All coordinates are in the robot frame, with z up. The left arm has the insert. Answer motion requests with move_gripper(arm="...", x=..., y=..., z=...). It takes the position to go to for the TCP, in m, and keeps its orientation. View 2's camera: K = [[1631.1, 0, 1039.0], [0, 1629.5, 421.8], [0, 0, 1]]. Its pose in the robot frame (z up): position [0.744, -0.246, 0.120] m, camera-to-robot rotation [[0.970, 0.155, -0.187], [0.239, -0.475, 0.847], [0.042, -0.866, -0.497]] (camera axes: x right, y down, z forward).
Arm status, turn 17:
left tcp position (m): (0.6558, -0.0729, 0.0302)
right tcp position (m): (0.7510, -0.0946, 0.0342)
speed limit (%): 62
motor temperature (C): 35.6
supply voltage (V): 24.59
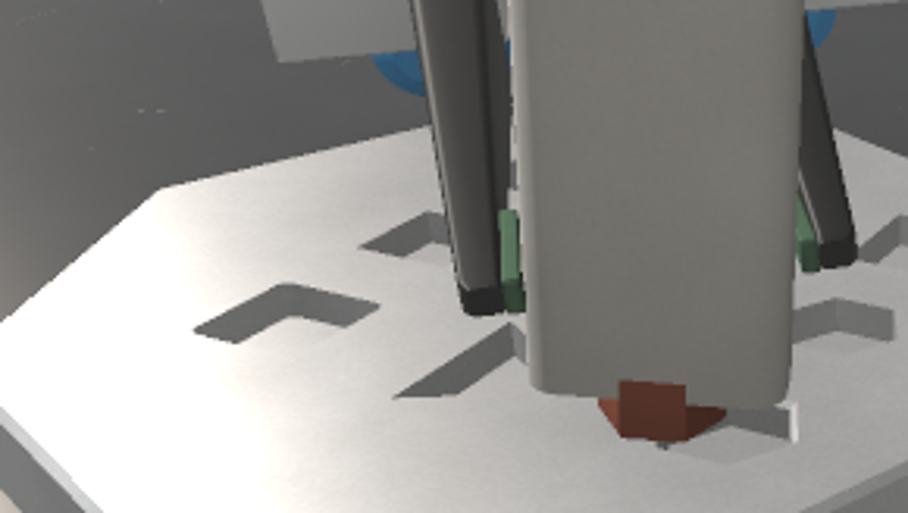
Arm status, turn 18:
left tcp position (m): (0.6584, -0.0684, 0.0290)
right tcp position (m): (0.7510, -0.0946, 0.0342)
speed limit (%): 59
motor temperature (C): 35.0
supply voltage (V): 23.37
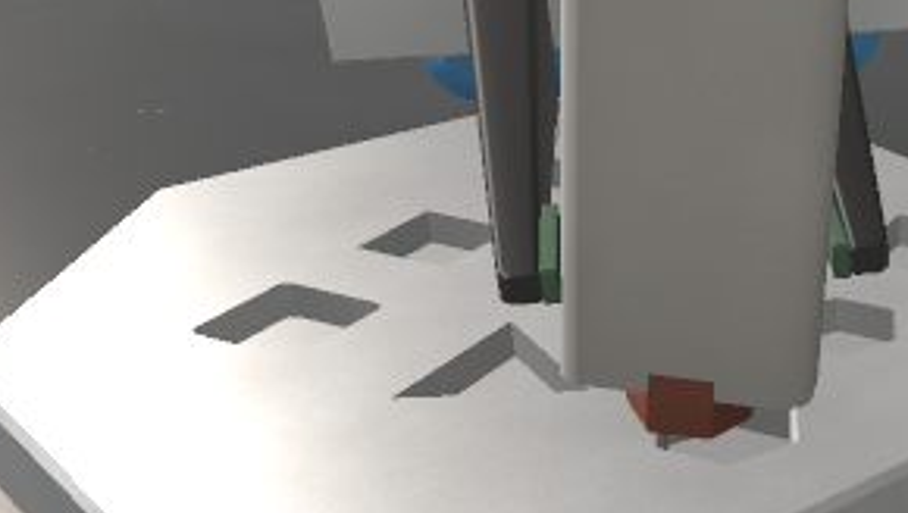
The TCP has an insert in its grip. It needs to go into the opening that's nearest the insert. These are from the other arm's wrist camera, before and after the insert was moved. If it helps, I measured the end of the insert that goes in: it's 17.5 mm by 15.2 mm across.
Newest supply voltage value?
23.37 V
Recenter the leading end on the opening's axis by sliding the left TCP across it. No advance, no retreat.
move_gripper(arm="left", x=0.6641, y=-0.0685, z=0.0290)
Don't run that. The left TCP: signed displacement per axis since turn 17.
(0.0026, 0.0045, -0.0012)
